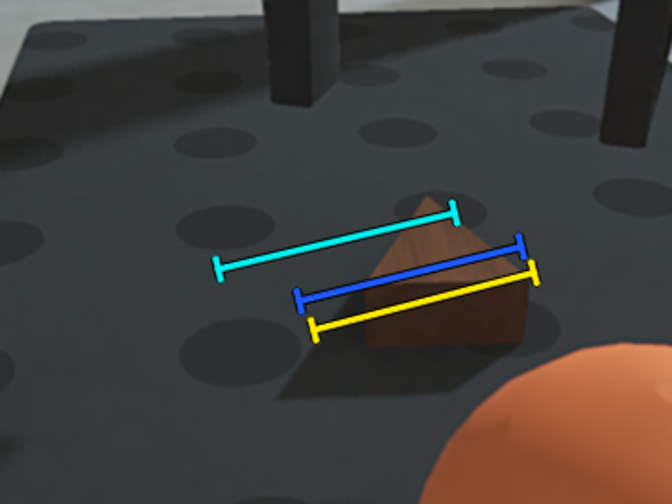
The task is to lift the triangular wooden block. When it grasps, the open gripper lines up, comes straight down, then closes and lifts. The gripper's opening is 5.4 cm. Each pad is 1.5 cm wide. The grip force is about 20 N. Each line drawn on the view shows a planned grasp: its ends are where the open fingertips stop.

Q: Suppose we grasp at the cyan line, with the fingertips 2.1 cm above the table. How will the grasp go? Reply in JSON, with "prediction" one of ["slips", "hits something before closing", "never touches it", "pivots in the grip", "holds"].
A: {"prediction": "never touches it"}
